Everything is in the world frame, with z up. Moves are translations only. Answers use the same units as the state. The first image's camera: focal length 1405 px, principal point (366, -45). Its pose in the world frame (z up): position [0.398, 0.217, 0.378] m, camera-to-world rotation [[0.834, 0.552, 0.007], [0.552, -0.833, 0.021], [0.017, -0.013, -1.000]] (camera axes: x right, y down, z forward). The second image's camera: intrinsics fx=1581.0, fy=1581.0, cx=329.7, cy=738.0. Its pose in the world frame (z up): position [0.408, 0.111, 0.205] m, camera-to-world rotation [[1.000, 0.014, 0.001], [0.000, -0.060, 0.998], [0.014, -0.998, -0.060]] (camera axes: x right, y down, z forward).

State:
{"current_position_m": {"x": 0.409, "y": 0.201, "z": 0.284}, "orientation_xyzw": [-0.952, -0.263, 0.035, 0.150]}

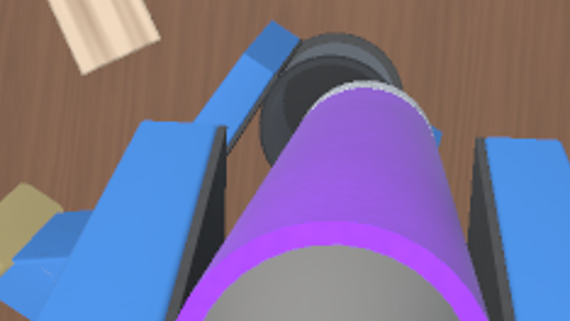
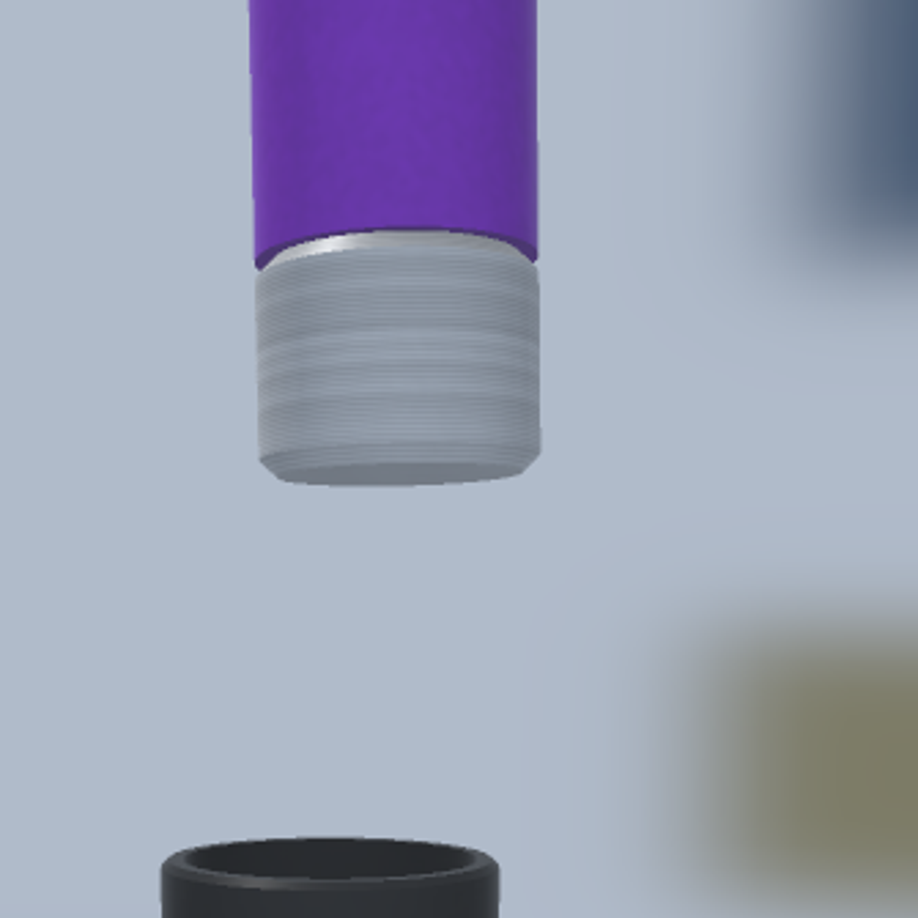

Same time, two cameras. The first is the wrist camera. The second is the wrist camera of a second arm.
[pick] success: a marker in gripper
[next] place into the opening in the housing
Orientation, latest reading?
[-0.952, -0.263, 0.035, 0.150]
